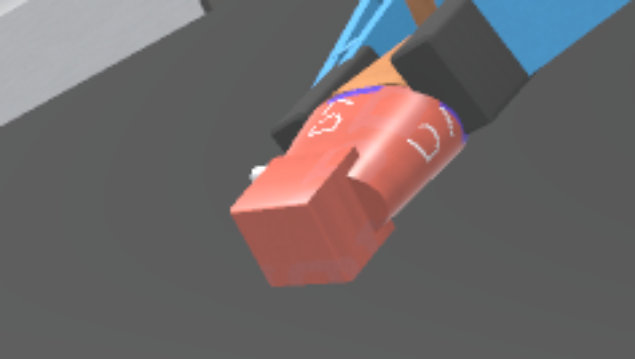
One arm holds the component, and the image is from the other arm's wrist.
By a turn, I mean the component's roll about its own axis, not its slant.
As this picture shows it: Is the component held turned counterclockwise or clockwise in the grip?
Clockwise
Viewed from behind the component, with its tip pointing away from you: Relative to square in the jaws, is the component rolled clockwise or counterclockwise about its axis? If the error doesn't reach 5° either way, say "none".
Counterclockwise
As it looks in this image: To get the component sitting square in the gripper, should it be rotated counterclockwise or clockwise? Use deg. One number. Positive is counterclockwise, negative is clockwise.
17.4
